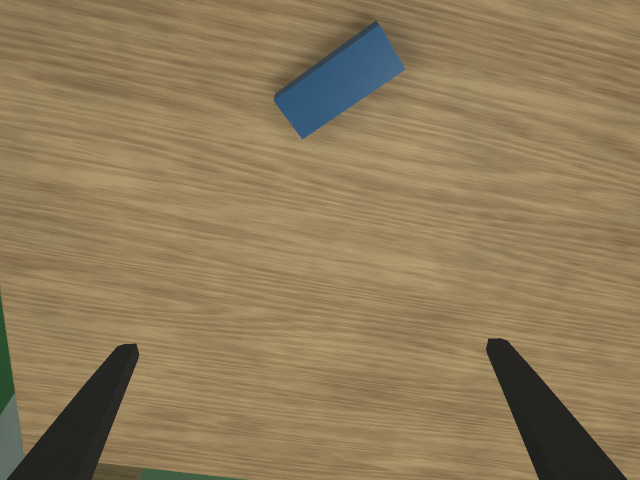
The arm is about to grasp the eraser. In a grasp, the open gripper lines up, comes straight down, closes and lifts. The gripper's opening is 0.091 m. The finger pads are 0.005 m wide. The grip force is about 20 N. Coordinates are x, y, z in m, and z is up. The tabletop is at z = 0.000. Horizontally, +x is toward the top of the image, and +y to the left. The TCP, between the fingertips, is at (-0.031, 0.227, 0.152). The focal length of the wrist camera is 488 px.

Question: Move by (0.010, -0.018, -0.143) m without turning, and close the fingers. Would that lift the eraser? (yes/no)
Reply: no
